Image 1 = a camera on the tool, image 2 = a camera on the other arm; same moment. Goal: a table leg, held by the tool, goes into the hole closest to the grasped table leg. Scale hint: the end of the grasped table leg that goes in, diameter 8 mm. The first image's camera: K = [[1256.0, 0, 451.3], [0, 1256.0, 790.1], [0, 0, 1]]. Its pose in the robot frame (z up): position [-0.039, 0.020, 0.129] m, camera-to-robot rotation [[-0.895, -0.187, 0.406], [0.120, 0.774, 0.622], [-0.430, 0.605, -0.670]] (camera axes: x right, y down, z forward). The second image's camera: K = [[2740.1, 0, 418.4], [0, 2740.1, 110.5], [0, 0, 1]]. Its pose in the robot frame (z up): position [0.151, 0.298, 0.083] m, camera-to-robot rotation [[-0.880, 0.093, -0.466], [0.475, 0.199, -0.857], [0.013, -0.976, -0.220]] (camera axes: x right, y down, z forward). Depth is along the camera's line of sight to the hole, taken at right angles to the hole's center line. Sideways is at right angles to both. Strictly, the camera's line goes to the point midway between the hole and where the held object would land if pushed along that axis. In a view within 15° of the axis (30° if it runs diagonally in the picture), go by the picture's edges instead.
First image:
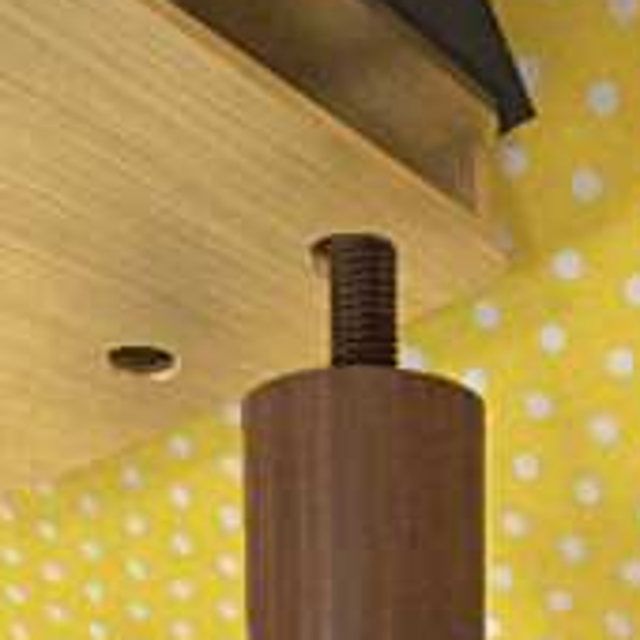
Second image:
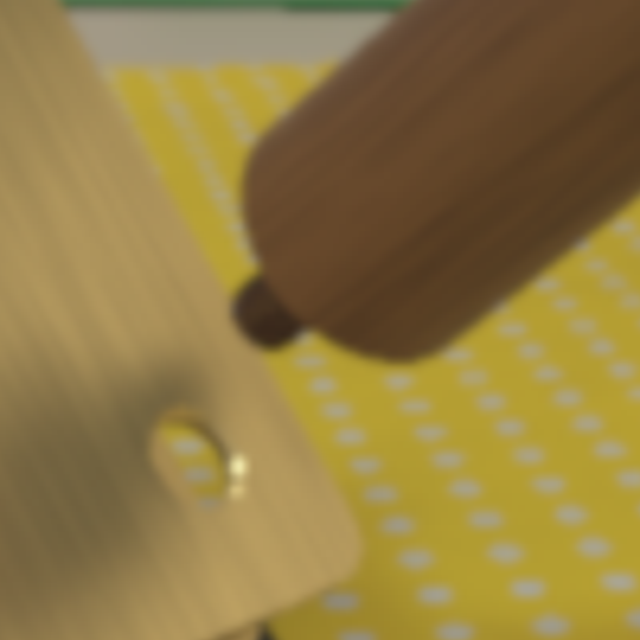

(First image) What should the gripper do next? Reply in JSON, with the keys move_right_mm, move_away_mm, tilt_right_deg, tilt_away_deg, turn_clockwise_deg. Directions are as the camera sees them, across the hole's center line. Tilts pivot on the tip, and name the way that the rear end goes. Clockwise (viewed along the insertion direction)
{"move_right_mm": -1.6, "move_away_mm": 13.9, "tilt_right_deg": 2, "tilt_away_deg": -5, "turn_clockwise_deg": 0}
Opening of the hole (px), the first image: (349, 258)
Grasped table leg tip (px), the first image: (362, 248)
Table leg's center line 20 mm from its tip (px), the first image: (364, 423)
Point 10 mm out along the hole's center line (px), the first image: (352, 334)
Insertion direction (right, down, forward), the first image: [-0.05, -0.99, 0.12]
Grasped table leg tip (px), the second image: (262, 318)
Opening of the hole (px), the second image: (197, 457)
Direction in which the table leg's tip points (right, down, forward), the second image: [-0.55, 0.48, 0.68]
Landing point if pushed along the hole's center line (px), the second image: (224, 351)
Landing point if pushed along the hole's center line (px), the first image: (360, 190)
